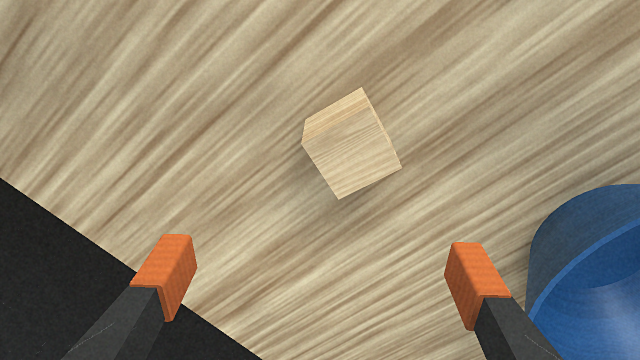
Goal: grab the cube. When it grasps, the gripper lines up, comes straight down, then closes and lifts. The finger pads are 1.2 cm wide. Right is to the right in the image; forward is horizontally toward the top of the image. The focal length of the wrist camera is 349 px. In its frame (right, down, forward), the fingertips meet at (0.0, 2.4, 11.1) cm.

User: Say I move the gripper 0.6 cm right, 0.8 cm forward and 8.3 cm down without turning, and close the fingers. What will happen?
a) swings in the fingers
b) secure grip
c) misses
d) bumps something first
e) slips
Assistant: b

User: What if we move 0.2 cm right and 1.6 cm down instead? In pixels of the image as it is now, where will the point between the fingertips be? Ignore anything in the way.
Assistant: (327, 226)

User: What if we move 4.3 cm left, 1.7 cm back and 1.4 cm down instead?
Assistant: (207, 265)
